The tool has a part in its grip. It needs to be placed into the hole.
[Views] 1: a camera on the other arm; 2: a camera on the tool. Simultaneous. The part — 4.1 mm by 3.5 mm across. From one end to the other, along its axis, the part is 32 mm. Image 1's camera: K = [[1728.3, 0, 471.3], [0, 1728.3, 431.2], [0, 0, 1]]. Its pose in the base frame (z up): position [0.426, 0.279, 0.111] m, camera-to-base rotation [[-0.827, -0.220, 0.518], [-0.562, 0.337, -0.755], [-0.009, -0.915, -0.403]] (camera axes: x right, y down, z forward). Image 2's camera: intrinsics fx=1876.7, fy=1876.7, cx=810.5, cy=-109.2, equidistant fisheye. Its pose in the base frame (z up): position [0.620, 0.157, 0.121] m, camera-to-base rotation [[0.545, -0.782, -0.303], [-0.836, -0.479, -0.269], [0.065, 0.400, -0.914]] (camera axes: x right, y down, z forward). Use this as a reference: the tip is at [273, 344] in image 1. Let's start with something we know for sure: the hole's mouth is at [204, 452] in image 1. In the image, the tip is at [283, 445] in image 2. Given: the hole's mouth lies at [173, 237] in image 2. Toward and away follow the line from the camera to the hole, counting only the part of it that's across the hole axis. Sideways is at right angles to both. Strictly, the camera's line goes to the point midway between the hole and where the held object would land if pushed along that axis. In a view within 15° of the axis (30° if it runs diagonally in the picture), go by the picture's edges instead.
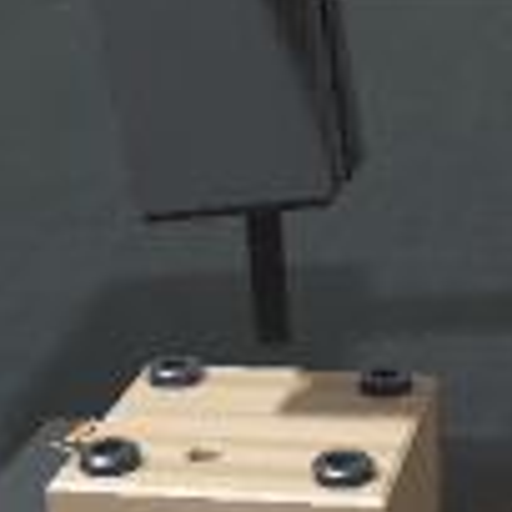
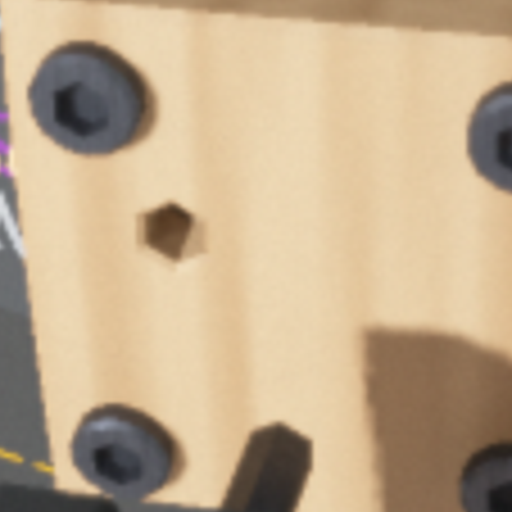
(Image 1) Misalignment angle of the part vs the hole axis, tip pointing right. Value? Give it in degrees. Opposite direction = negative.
+1

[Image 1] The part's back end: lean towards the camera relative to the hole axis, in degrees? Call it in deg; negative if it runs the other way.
+5

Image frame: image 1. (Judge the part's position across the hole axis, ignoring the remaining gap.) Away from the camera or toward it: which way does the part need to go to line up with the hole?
toward

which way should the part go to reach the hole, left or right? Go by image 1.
left

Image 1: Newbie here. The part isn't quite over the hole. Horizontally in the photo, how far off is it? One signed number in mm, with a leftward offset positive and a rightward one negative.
-8.6 mm
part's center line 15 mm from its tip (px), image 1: [263, 221]
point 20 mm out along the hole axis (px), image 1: [191, 283]
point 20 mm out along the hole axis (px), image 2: [91, 454]
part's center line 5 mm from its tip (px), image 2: [260, 502]
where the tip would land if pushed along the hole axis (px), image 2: [310, 338]
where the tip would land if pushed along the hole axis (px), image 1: [278, 426]

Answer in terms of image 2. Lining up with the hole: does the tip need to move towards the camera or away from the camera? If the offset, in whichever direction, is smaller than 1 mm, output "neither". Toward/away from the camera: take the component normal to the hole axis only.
towards
